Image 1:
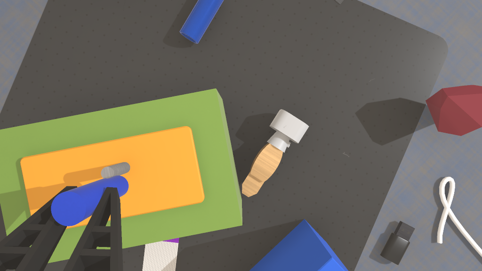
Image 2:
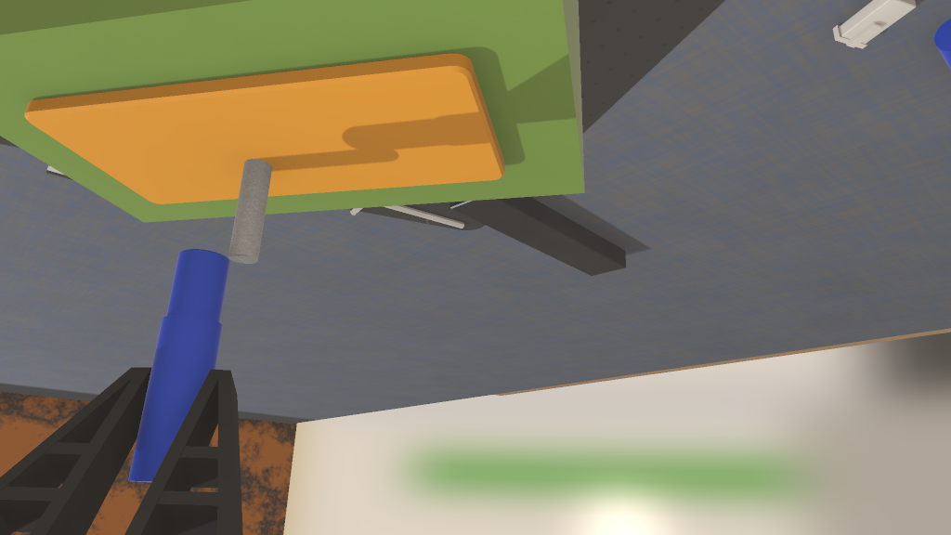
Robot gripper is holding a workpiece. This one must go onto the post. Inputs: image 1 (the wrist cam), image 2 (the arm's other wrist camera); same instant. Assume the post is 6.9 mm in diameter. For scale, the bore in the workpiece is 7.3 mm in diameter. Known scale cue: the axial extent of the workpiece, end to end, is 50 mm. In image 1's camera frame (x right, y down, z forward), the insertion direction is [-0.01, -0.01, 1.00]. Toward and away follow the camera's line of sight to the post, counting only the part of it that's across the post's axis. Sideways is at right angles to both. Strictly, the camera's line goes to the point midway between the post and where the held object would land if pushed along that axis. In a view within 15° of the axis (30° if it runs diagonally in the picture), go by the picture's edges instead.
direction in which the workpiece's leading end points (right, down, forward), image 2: [0.03, -0.94, 0.35]
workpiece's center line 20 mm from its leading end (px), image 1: (102, 193)
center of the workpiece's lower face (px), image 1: (118, 185)
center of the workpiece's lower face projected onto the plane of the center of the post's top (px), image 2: (206, 248)
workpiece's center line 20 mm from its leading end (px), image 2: (189, 341)
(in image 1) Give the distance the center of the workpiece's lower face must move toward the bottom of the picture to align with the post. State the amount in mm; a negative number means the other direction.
-8.3
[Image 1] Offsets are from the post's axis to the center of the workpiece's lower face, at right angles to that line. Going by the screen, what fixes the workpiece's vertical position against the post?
Bring it higher
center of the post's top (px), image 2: (243, 258)
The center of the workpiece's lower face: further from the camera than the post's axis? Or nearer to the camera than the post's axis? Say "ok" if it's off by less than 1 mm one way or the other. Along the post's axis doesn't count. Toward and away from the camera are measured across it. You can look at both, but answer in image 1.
nearer
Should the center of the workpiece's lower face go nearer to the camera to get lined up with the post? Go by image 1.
no
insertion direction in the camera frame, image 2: [0.03, -0.94, 0.35]
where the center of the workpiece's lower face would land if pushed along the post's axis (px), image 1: (119, 185)
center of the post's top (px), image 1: (107, 173)
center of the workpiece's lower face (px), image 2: (204, 257)
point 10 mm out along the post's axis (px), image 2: (236, 298)
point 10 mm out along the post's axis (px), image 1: (99, 175)
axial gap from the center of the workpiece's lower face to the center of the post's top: 2.2 mm
